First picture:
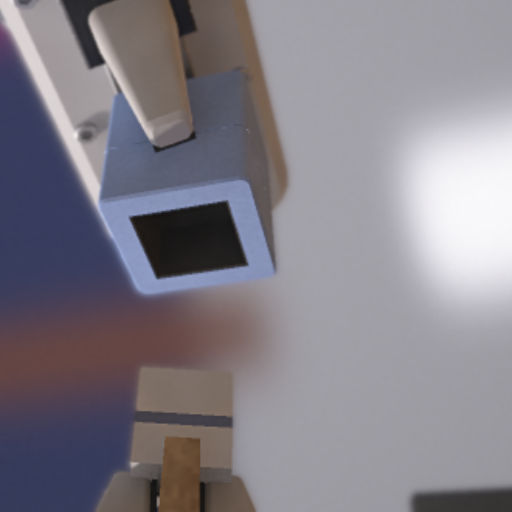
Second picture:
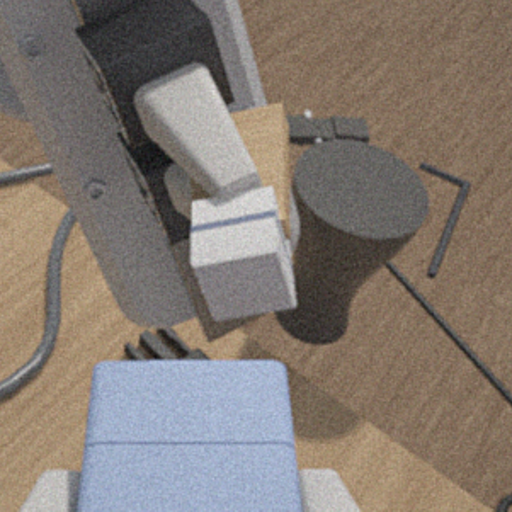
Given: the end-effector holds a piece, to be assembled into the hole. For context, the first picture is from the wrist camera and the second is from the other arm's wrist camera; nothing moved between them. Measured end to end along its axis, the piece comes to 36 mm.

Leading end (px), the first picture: (185, 391)
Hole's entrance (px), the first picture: (190, 242)
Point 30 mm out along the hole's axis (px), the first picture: (185, 441)
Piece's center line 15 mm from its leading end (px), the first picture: (179, 508)
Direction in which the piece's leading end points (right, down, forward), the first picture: [0.06, -0.68, 0.73]
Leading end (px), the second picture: (244, 287)
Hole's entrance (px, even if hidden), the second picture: (189, 419)
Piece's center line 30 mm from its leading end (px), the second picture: (238, 148)
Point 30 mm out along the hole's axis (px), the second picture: (189, 244)
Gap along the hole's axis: 0.0190 m
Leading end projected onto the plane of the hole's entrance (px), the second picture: (253, 407)
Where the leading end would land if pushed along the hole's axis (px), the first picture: (188, 276)

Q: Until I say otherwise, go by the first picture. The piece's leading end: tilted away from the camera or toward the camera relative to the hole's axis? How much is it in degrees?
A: Toward, 1°

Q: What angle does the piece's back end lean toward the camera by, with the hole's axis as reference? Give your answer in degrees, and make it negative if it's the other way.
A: -1

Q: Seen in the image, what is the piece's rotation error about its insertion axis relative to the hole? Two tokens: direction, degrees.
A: clockwise 16

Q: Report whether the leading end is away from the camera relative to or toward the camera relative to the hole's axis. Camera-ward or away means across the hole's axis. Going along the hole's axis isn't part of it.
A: Away

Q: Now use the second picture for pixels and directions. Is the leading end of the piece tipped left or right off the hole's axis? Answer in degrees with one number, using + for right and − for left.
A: -1
